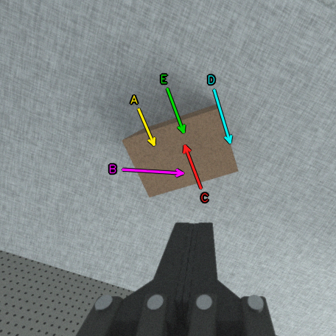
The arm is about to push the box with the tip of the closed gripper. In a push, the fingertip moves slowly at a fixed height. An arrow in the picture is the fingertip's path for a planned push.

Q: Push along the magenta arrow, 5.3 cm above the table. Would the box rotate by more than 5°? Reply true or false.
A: true
